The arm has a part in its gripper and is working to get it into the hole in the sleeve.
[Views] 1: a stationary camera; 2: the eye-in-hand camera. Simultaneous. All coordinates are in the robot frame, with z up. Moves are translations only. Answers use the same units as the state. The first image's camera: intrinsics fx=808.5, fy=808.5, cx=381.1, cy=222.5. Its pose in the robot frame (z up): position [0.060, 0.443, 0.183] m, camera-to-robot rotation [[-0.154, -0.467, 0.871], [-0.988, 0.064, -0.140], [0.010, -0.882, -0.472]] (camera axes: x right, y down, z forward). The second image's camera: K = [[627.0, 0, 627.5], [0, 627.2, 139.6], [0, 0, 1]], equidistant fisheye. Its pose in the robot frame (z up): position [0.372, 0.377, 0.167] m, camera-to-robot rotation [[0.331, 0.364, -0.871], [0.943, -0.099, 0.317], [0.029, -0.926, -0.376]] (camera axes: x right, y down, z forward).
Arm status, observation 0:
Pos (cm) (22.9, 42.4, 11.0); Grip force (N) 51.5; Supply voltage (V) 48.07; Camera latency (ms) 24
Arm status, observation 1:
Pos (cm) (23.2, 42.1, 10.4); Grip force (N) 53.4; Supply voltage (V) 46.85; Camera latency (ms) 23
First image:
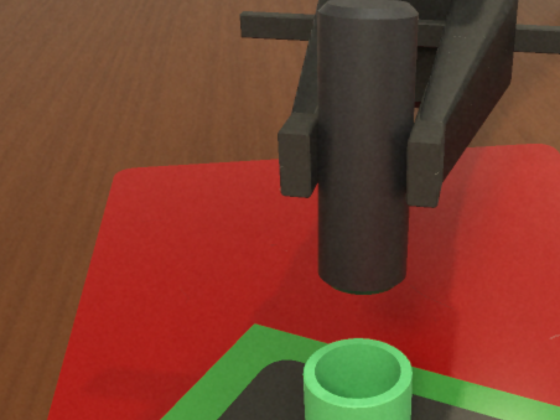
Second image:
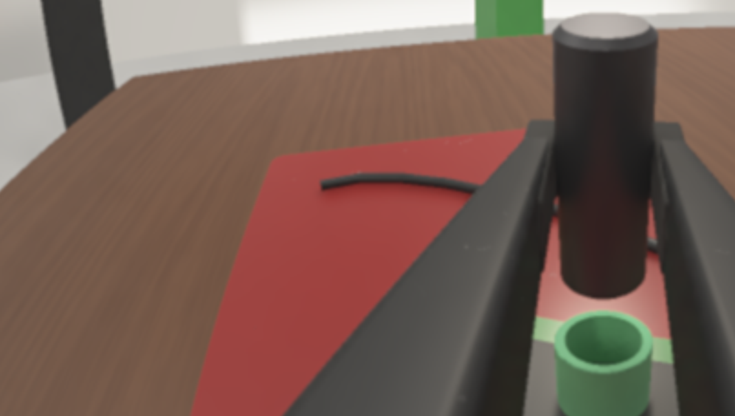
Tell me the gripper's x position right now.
23.2 cm
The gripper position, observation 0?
(22.9, 42.4, 11.0)
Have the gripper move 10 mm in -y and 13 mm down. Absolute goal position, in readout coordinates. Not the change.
(23.2, 41.1, 9.1)
